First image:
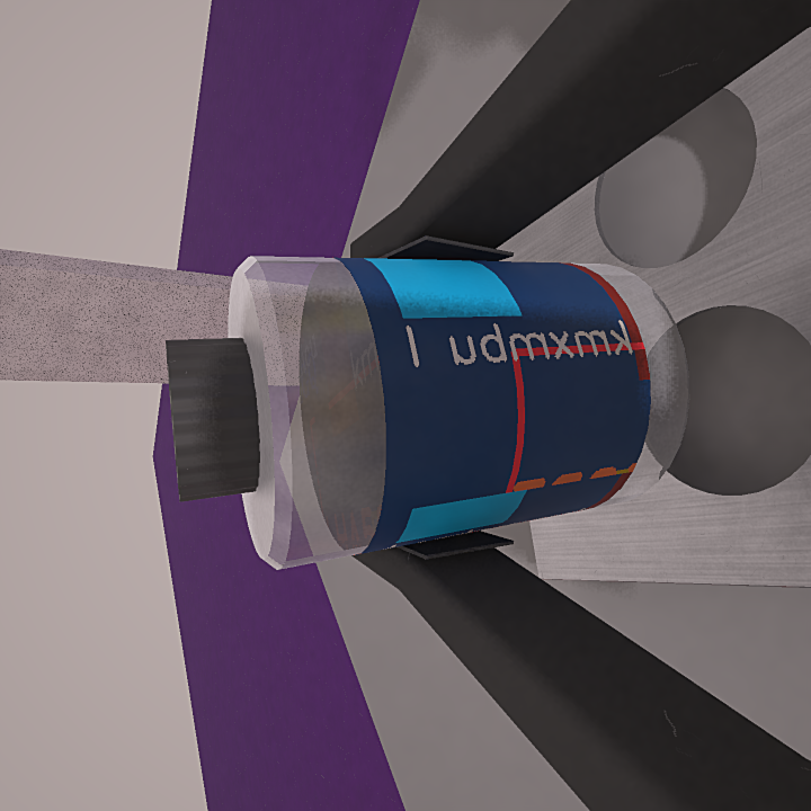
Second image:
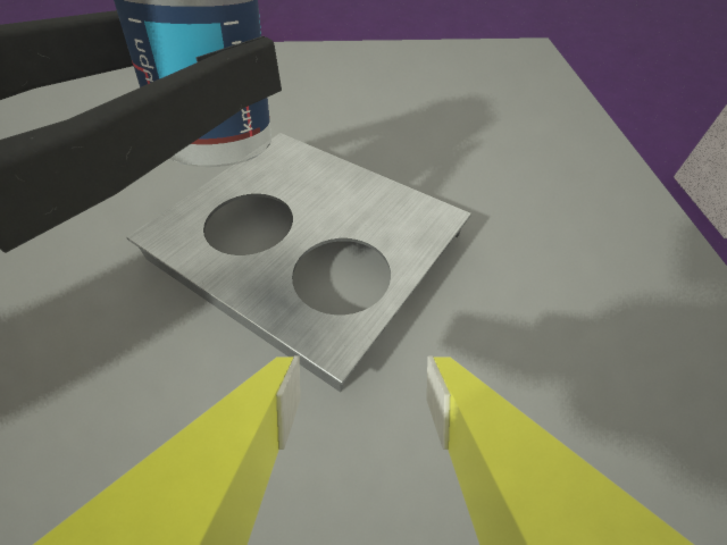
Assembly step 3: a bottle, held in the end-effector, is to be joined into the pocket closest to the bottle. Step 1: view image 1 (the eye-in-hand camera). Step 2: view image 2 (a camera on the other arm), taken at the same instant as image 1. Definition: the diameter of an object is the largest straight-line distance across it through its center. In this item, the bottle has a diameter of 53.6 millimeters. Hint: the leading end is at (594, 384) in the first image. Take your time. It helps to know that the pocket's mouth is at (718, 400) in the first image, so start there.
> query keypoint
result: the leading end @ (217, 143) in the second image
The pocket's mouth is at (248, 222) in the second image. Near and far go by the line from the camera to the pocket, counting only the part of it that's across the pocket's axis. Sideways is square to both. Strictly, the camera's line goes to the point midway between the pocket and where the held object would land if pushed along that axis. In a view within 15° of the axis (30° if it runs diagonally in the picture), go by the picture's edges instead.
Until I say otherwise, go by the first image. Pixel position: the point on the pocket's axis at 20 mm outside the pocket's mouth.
(677, 400)
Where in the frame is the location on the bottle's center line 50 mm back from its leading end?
(392, 402)
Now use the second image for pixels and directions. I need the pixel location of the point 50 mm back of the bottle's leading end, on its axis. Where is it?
(194, 28)
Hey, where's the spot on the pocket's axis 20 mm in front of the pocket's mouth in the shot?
(241, 197)
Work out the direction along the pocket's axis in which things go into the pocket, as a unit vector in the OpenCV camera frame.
[0.00, 0.63, 0.78]
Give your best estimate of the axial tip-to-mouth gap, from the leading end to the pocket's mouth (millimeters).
59.3 mm
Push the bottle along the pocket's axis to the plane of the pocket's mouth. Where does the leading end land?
(244, 228)
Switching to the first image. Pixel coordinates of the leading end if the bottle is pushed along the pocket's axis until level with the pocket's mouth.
(734, 388)
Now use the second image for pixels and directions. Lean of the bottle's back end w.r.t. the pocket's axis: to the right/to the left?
right
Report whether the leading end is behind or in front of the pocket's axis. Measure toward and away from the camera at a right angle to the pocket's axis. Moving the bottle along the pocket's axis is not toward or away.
in front
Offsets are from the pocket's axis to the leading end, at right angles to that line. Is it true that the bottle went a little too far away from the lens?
No
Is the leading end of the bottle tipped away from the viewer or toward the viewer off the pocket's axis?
toward
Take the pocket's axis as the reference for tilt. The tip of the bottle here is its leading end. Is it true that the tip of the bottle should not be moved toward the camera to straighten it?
Yes
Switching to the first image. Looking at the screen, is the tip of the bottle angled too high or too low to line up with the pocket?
Too high
